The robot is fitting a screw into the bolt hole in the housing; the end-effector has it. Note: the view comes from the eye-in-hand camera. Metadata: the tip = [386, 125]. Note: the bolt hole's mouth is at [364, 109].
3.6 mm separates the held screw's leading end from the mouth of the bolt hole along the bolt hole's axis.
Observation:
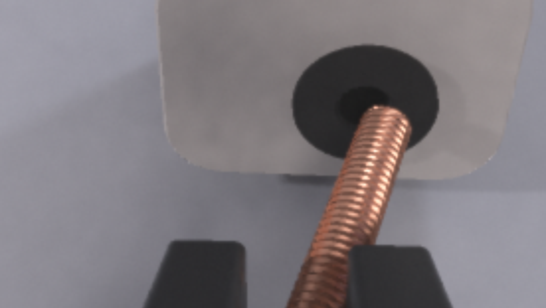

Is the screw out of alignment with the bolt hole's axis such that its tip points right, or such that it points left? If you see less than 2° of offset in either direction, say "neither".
Right
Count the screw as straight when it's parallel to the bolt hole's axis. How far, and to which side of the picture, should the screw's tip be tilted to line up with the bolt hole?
16° to the left
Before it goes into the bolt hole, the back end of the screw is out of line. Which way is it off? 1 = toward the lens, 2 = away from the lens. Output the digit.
1
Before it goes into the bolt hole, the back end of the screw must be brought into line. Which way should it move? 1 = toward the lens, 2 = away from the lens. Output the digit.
2
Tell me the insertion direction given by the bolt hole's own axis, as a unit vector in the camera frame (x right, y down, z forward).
[0.10, -0.62, 0.77]
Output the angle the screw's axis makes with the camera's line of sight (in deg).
39°
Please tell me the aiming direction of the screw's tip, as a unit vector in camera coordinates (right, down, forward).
[0.39, -0.56, 0.73]
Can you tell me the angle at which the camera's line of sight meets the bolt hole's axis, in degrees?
40°
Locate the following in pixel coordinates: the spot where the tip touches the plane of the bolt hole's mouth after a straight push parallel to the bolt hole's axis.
[384, 110]
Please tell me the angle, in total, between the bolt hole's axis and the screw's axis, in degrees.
17°
